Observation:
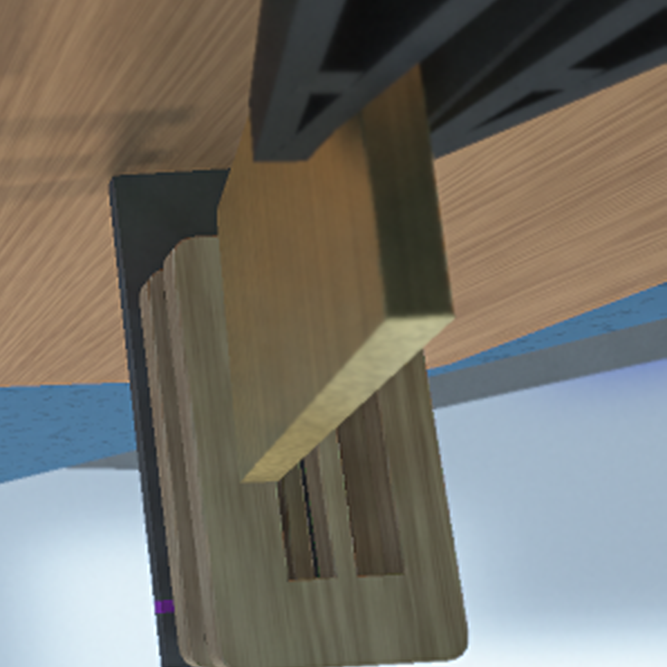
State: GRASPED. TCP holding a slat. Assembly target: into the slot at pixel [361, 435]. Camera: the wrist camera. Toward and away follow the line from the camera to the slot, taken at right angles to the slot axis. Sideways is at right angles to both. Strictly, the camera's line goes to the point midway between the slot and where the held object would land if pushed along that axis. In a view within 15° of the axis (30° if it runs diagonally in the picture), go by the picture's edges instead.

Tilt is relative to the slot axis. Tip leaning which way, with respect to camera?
Away from the camera.
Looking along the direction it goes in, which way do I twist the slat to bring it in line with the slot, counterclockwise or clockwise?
Twist it 3° counterclockwise.
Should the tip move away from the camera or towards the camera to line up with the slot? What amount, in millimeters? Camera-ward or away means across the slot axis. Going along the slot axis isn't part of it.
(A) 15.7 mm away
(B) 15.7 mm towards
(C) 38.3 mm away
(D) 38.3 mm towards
A
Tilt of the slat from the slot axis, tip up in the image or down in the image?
Down
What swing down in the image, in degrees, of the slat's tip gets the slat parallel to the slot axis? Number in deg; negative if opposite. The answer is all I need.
-7
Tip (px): [245, 342]
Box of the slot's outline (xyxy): [319, 301, 404, 575]
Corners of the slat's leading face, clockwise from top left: [216, 212], [251, 209], [277, 481], [239, 482]
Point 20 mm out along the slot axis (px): [425, 410]
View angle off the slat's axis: 20°
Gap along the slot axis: 15.2 mm
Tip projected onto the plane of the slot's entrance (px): [212, 367]
